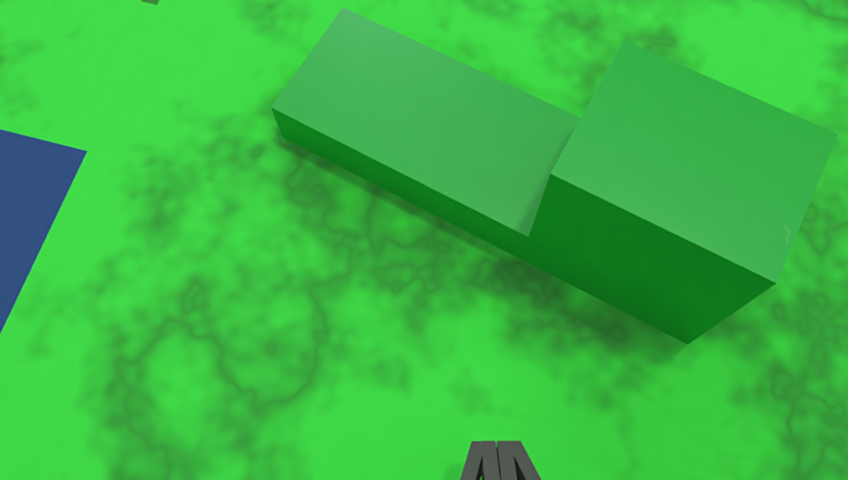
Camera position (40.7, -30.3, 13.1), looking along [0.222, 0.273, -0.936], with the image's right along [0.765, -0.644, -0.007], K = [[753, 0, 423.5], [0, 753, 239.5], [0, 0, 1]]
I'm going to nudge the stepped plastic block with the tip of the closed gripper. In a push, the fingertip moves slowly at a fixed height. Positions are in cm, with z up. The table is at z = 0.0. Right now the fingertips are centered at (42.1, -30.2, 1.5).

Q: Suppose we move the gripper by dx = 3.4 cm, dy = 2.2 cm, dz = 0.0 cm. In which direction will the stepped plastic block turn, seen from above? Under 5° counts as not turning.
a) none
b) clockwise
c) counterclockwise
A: a
